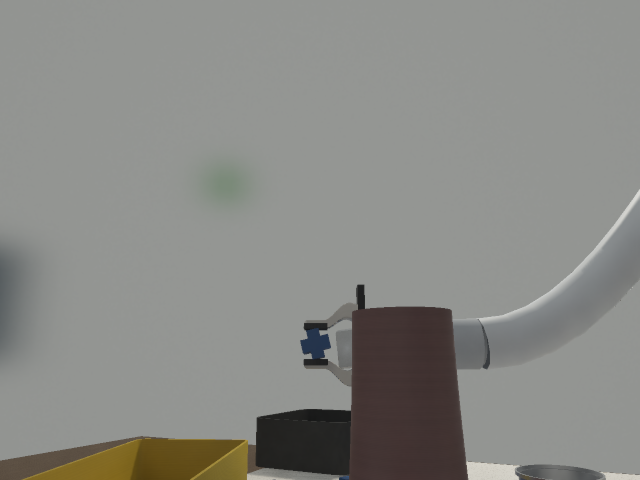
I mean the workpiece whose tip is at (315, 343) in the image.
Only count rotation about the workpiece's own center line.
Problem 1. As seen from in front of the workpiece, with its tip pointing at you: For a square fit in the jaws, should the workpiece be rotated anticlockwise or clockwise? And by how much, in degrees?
clockwise, 13 degrees
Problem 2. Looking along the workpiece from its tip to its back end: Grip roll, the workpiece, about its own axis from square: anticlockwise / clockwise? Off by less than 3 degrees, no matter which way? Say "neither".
anticlockwise
